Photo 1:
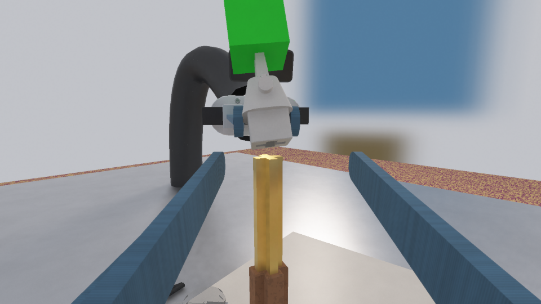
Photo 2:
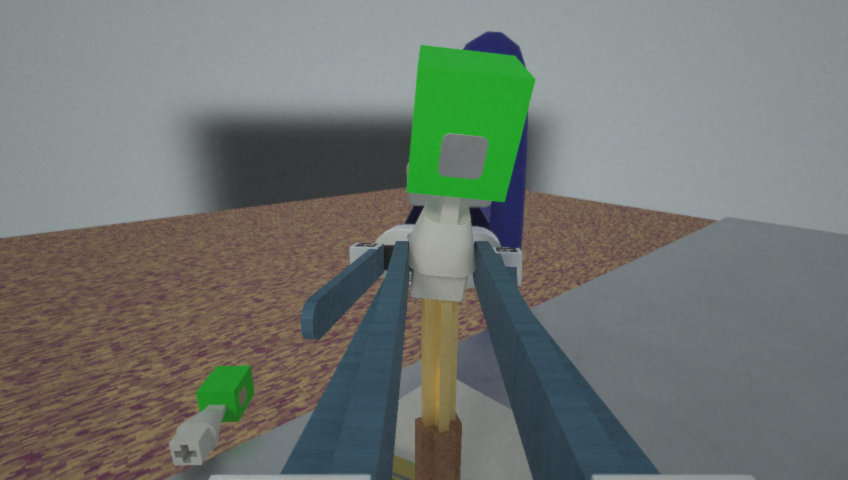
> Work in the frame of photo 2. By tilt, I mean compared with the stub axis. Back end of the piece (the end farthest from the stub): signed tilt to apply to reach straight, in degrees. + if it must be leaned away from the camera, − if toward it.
18°
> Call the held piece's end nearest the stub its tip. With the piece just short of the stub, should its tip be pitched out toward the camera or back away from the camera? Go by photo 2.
Out toward the camera
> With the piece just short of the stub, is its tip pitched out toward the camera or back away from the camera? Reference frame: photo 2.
Back away from the camera
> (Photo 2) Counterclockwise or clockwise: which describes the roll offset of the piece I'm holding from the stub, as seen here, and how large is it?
Clockwise, 18°.
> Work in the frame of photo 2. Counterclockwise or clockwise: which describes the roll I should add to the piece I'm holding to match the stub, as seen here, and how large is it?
Counterclockwise, 18°.
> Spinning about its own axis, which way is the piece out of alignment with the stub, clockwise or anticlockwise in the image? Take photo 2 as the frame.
It's out clockwise.
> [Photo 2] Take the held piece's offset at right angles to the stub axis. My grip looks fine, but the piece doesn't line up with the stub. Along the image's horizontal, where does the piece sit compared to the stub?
To the left of it.
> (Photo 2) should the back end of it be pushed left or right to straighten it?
left
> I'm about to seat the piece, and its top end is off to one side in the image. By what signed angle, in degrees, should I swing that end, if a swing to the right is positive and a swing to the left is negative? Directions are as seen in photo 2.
-7°
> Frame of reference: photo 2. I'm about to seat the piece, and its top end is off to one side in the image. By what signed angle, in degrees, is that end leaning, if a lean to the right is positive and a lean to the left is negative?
7°
